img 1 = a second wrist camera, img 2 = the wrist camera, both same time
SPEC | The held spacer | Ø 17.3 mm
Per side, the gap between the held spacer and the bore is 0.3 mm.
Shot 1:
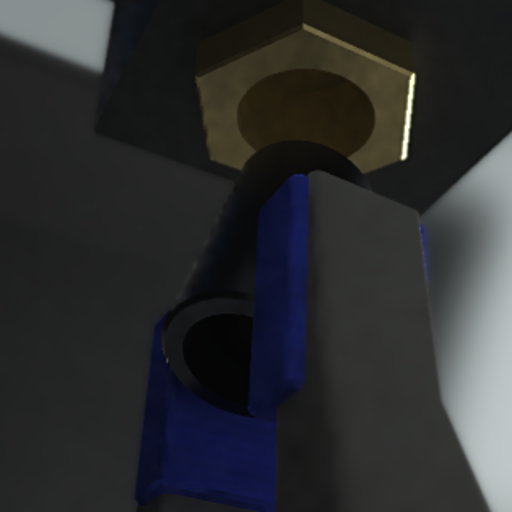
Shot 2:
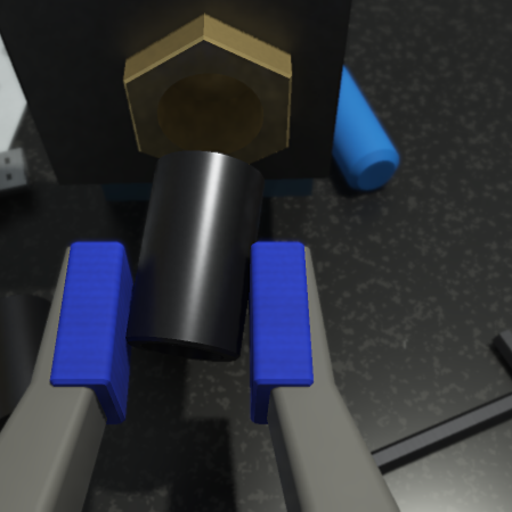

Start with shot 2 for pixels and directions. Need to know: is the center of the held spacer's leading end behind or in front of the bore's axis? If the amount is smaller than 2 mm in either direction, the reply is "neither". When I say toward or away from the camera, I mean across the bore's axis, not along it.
neither
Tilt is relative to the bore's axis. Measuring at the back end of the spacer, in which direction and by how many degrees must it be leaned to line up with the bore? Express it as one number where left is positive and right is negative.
-7°
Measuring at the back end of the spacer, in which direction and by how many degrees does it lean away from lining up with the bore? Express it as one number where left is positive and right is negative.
+7°
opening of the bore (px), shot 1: [306, 120]
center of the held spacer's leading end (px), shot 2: [210, 175]
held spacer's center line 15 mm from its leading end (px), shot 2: [195, 266]
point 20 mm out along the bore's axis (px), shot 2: [208, 209]
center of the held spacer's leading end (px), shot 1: [304, 203]
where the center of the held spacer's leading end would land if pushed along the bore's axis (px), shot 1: [305, 122]
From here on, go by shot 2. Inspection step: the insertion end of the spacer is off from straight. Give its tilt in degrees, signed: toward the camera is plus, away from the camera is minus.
20°
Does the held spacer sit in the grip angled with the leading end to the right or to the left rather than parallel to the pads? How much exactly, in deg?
8 degrees right
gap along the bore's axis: 13 mm
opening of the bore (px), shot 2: [210, 117]
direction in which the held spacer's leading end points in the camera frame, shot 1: [0.19, -0.66, 0.72]
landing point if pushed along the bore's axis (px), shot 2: [211, 117]
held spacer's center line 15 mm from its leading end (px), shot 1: [275, 279]
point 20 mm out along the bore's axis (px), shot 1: [305, 248]
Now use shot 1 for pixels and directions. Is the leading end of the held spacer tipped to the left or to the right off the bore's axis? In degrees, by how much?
12 degrees right
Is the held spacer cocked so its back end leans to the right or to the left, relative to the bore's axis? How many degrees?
12 degrees left
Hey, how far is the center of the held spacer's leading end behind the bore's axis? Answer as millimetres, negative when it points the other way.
0
